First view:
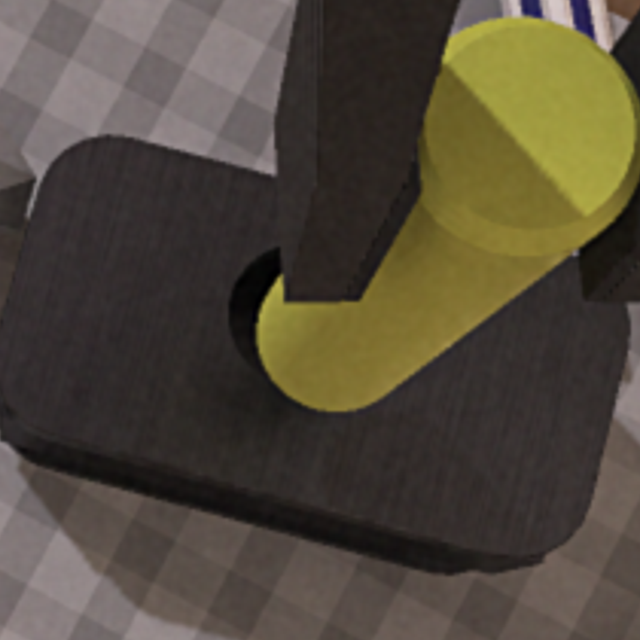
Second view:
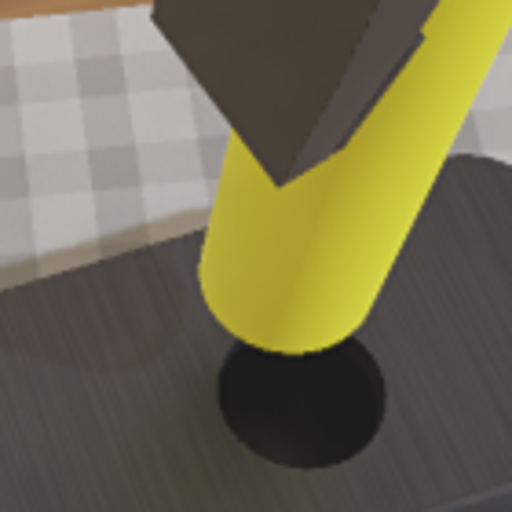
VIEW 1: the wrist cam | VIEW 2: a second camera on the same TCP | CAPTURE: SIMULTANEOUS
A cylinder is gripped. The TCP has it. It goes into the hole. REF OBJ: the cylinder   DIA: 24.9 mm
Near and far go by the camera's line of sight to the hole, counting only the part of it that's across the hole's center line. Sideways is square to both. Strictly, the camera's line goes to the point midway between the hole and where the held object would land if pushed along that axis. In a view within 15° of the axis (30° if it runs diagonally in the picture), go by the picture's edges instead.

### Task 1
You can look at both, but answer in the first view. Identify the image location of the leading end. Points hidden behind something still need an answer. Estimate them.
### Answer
(332, 337)

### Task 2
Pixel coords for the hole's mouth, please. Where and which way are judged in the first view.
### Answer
(301, 315)

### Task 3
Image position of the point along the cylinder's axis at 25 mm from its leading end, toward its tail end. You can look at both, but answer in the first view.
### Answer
(375, 292)

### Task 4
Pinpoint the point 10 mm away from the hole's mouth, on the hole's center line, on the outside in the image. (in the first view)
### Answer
(313, 298)

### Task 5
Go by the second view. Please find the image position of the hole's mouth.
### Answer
(301, 391)

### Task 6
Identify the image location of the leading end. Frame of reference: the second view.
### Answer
(284, 281)

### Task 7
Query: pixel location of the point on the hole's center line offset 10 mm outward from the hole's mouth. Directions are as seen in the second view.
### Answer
(313, 365)

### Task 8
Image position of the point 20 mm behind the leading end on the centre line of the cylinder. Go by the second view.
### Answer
(309, 210)

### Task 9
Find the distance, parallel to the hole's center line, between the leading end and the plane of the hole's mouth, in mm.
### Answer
21.8 mm

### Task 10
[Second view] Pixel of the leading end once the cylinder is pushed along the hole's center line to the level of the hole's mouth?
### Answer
(261, 344)

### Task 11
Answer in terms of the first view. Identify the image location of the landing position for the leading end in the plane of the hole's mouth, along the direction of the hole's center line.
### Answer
(302, 369)

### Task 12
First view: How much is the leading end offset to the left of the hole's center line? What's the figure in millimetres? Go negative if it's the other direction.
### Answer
0.0

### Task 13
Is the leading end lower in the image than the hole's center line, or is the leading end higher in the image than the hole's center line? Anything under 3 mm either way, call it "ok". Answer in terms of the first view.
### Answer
Lower

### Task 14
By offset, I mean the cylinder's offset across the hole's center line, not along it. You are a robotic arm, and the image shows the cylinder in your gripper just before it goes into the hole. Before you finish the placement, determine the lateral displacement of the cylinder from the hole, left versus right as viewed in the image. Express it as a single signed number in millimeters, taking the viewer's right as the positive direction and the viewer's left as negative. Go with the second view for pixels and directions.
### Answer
-8.3 mm

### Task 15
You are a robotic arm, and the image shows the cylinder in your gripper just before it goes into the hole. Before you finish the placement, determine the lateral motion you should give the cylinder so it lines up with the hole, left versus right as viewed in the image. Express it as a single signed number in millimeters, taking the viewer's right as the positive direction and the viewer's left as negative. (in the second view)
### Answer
+8.3 mm
